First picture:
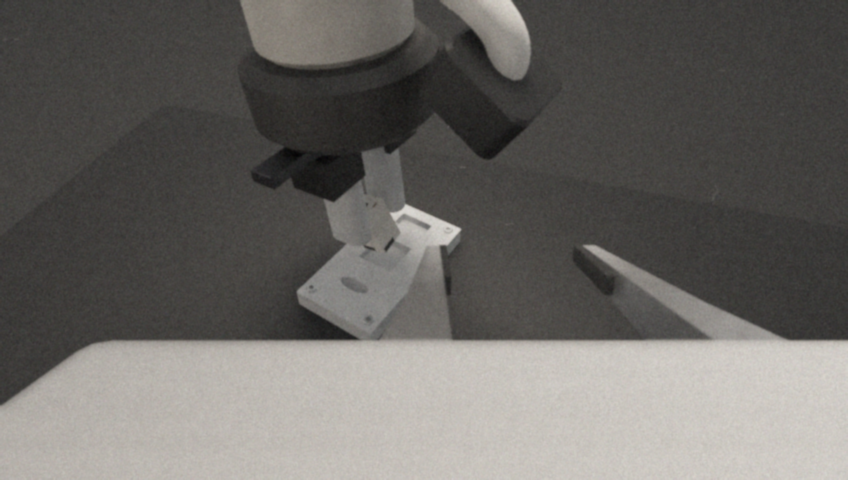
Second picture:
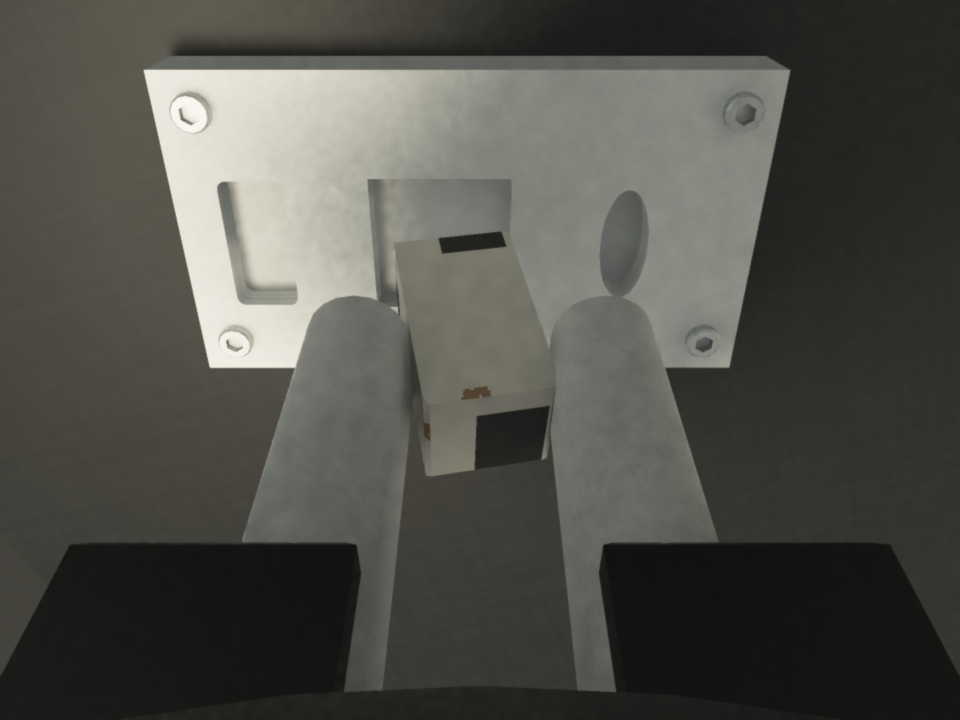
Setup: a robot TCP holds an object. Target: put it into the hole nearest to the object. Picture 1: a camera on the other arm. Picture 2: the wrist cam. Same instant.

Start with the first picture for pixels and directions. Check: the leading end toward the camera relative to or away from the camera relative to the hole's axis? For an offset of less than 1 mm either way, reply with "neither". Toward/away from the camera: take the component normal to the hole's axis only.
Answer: Toward

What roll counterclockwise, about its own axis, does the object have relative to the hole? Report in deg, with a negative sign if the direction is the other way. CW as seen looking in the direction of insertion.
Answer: 0.0

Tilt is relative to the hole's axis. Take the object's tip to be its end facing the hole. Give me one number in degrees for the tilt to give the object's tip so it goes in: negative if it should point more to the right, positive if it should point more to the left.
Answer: +20.2°

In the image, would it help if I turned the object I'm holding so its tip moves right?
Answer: No

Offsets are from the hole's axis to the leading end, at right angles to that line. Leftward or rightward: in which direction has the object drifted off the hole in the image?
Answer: Leftward

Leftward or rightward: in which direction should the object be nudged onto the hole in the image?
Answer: Rightward
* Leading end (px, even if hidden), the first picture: [382, 241]
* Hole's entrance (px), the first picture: [385, 252]
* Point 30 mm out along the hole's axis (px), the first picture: [383, 212]
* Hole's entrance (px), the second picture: [441, 246]
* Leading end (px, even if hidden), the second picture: [450, 276]
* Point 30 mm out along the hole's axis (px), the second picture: [430, 346]
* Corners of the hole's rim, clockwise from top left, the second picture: [367, 178], [512, 178], [509, 307], [377, 307]
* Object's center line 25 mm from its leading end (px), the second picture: [485, 415]
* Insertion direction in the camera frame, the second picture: [0.00, -0.53, 0.85]
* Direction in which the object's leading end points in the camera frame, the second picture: [-0.20, -0.74, 0.65]
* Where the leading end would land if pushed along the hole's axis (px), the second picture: [452, 247]
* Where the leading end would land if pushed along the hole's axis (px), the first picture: [383, 254]
